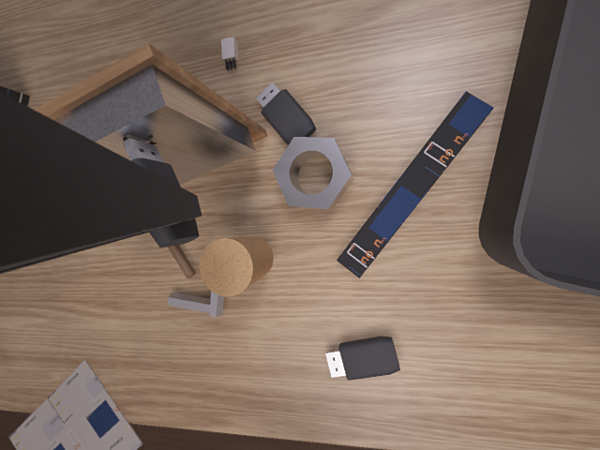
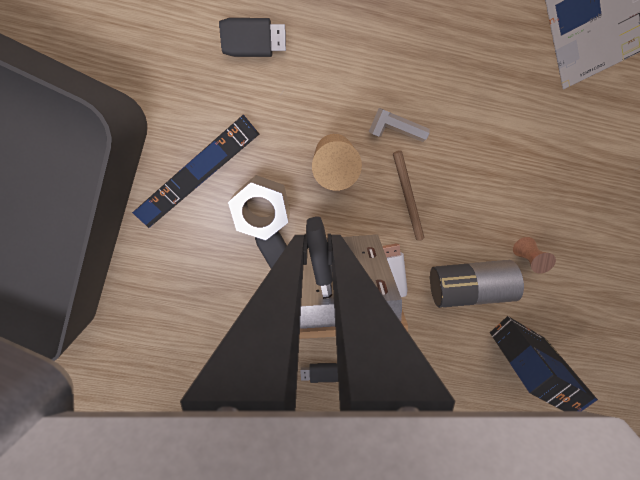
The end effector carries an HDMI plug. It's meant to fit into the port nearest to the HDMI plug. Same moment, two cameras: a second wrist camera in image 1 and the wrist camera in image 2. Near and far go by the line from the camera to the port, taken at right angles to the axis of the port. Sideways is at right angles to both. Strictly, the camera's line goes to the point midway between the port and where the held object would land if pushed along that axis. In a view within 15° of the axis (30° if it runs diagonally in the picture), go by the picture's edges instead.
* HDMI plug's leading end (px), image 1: [138, 144]
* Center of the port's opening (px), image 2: [327, 290]
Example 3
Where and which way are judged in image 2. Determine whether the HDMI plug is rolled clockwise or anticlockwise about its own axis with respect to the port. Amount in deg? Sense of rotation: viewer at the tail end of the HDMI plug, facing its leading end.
0°
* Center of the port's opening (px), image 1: [138, 141]
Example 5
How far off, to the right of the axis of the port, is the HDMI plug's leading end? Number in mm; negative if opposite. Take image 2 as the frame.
0
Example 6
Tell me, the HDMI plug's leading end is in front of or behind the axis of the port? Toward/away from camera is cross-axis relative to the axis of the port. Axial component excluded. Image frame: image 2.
In front
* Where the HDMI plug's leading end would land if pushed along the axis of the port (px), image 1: [137, 141]
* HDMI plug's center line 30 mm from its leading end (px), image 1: [170, 217]
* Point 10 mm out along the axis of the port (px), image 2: [326, 275]
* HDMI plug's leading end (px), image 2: [327, 289]
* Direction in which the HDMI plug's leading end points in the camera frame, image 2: [0.18, 0.89, 0.41]
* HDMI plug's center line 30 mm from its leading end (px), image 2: [317, 240]
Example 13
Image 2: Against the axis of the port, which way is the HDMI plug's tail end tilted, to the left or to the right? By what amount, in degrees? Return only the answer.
Left, 6°
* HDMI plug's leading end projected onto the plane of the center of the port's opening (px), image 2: [327, 291]
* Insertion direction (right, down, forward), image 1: [-0.33, -0.94, 0.07]
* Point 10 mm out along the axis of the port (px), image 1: [146, 166]
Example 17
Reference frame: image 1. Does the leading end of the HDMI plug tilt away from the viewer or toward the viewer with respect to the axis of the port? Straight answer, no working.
Away
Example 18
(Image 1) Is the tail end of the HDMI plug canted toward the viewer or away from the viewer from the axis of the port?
Toward
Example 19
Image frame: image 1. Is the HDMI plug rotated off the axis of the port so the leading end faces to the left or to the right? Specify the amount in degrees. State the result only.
Left, 5°
